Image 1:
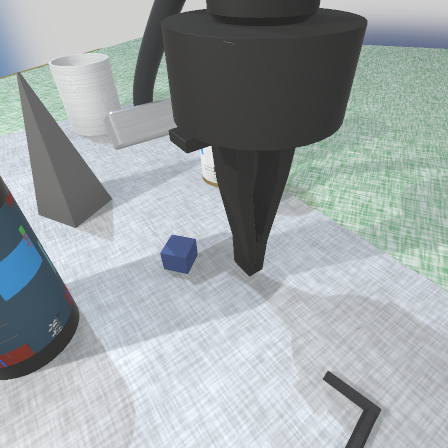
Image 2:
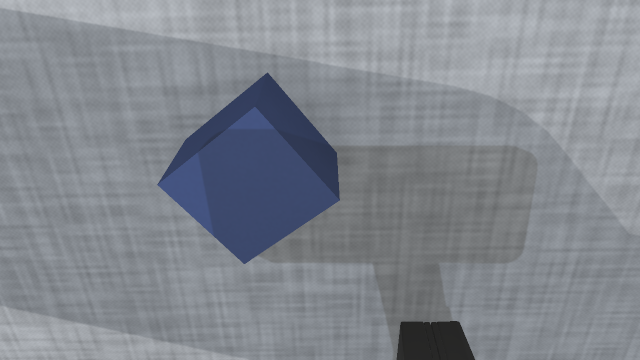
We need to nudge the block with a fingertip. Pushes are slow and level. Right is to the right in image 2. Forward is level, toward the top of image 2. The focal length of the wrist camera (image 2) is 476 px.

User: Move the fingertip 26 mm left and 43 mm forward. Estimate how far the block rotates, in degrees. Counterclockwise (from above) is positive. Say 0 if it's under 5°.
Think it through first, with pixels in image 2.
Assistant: The push goes from [425, 352] to [308, 182].
In image 2, it goes mostly up.
The center of mass is at [256, 167]. Projected to the push's height, it's at [253, 175].
The push's line passes right of the center of mass.
Pushing up, right of the center of mass, turns it counterclockwise.
Answer: 42
